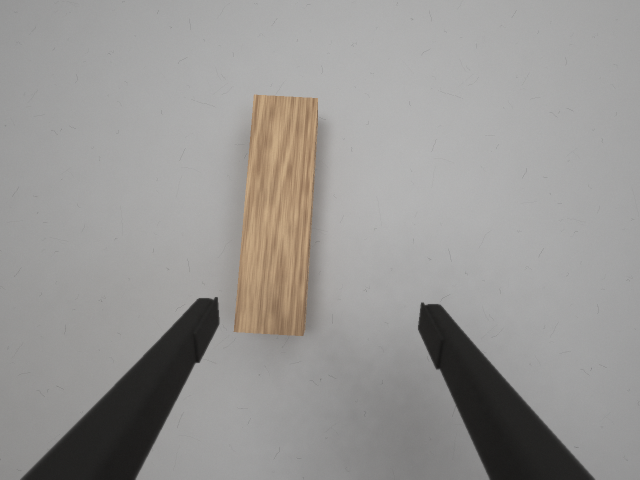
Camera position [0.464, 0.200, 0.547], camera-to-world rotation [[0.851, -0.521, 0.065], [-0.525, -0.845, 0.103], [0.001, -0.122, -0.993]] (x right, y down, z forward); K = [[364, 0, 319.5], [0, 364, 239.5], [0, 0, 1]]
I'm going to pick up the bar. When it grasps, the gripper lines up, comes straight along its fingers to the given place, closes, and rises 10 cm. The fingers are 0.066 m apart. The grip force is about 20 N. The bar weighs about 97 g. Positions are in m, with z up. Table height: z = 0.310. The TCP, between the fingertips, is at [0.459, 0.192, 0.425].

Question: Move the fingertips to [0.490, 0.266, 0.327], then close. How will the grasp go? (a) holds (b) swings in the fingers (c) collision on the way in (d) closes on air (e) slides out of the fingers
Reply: a
